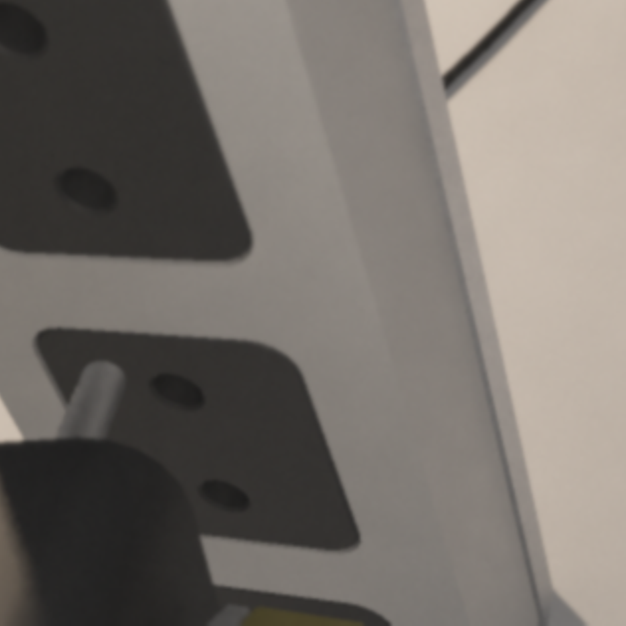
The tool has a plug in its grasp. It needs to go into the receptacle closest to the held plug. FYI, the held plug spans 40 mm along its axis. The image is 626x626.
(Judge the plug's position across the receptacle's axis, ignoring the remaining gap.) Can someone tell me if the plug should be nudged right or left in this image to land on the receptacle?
It should be nudged right.
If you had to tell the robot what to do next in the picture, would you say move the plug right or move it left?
I'd say move it right.
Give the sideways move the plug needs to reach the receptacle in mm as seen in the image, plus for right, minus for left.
+7 mm
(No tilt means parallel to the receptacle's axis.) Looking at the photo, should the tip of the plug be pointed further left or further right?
It should be pointed further right.
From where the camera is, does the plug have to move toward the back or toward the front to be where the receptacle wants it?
back
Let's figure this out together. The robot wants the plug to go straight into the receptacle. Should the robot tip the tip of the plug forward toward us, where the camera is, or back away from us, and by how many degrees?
Forward toward us, 17 degrees.
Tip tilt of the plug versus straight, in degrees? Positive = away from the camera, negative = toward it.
+17°
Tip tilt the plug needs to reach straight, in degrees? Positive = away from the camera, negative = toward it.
-17°
